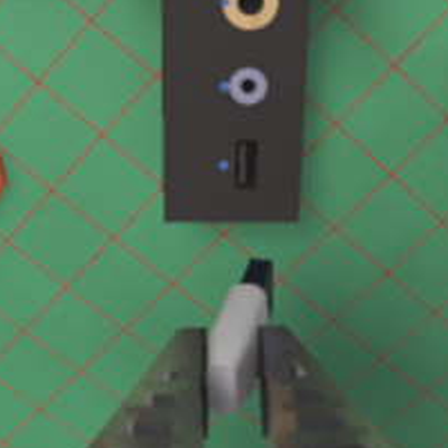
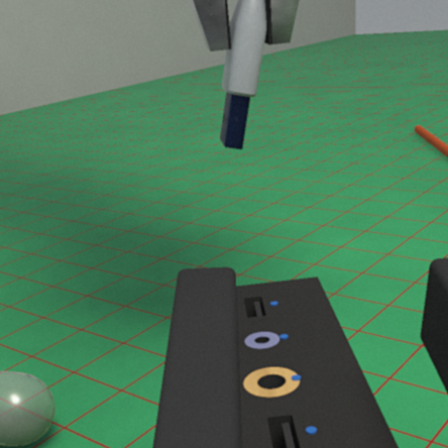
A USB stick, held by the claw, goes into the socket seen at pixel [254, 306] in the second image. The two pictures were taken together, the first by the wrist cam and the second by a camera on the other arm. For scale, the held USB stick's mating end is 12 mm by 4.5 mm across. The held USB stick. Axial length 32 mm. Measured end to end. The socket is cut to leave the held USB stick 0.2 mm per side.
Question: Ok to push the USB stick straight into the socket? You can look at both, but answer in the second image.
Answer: No. Swing the USB stick's back end 14.2 degrees left and 3.3 degrees toward the camera, pivoting on its leading end. Roll it 2.6 degrees clockwise, as seen from its back end. Shift the USB stick 2 mm right and 8 mm toward the camera. Then slide it straight in.
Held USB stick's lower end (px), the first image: (261, 284)
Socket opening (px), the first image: (246, 165)
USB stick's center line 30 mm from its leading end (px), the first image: (225, 381)
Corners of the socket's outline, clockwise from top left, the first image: (236, 140), (257, 140), (256, 189), (235, 189)
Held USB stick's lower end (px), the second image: (230, 144)
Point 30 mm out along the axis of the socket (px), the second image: (244, 194)
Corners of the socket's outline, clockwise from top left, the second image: (243, 298), (261, 296), (266, 315), (247, 317)
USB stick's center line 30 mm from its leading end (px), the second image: (250, 7)
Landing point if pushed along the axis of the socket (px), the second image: (245, 295)
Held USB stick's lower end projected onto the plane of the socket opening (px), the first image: (253, 196)
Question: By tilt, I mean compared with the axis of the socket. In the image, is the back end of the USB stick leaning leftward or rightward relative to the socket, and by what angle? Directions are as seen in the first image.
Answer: Leftward, 14.6°
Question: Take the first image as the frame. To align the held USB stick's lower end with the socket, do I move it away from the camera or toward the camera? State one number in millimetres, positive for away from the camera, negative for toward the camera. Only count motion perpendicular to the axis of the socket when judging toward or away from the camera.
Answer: -8
